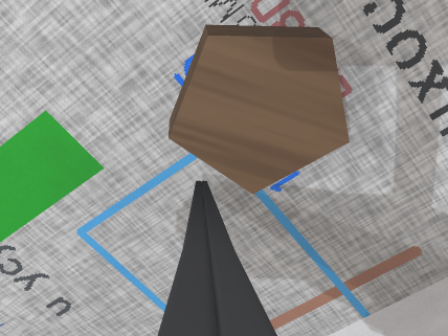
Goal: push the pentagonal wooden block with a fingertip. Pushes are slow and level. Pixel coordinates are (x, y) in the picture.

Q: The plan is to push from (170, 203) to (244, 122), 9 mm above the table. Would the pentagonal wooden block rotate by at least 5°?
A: No.
